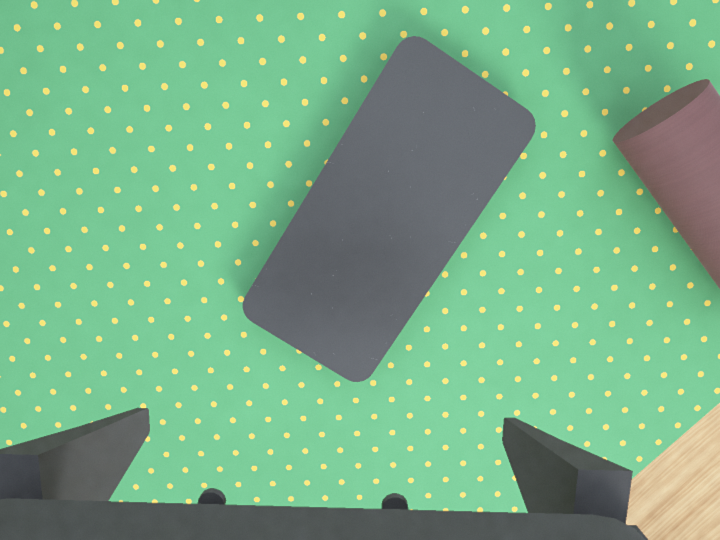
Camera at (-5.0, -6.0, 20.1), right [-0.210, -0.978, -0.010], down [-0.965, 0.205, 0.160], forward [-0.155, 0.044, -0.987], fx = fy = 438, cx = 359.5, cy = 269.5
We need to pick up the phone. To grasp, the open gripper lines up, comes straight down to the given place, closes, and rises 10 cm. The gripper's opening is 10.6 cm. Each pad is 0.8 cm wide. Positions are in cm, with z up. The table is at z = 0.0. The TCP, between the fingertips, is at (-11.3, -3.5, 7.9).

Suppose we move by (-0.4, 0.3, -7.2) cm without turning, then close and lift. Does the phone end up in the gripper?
No.

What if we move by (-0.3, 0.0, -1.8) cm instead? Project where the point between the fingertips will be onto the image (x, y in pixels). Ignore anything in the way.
(332, 406)

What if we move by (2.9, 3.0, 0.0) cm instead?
(205, 352)

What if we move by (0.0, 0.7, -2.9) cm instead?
(313, 387)

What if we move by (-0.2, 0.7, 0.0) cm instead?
(304, 435)

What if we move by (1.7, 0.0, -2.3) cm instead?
(320, 345)

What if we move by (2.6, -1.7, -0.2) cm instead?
(364, 330)

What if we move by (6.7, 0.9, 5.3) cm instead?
(147, 218)
